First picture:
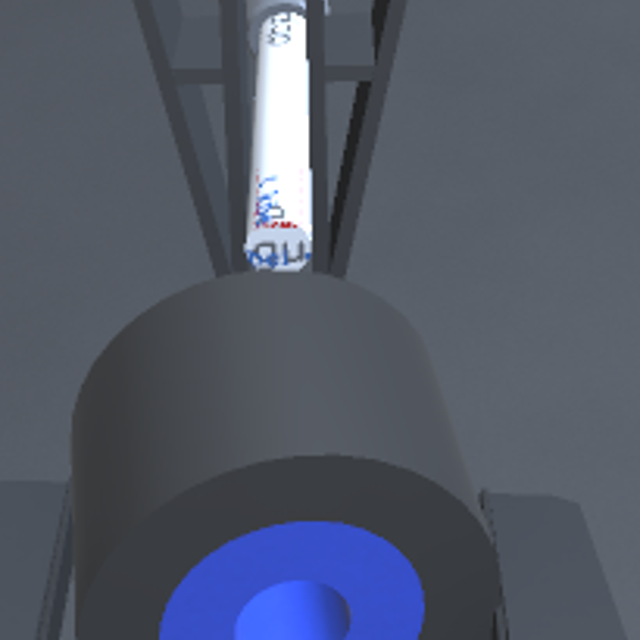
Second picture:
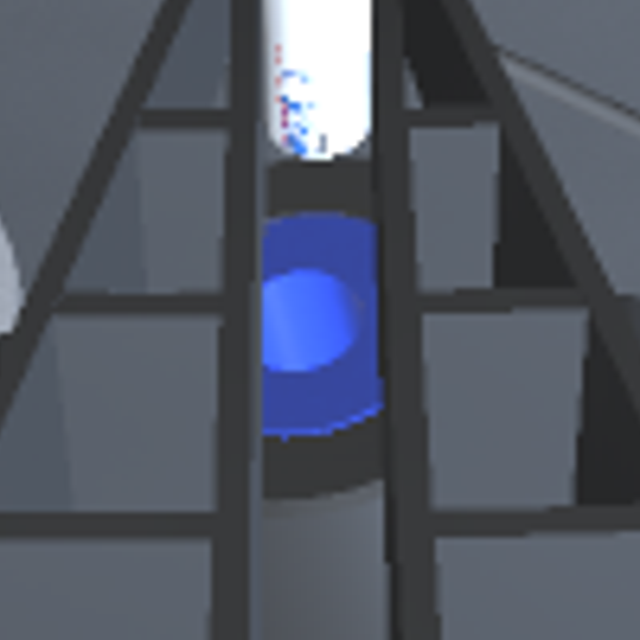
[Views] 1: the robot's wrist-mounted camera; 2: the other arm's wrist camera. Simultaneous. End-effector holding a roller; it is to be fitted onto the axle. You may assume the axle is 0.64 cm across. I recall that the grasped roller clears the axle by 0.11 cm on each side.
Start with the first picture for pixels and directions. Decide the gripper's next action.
Tilt the roller's tail end 8.9 degrees left, pivoting on its leading end. Shift the roller 1 mm right and 1 mm toward the camera. Then guide it straight on.
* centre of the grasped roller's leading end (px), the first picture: (257, 417)
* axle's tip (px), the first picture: (278, 247)
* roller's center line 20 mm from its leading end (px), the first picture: (290, 607)
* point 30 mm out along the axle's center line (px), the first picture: (270, 478)
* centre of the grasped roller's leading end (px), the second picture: (300, 320)
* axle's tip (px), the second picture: (317, 118)
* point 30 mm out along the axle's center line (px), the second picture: (321, 402)
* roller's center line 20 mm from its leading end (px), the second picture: (346, 479)
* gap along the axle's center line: 22 mm
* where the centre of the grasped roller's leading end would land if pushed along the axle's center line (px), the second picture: (295, 105)
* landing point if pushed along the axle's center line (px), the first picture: (264, 257)
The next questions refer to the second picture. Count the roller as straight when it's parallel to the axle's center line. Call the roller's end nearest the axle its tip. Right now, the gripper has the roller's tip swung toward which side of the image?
Left
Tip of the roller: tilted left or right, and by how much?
Left by 8.9°
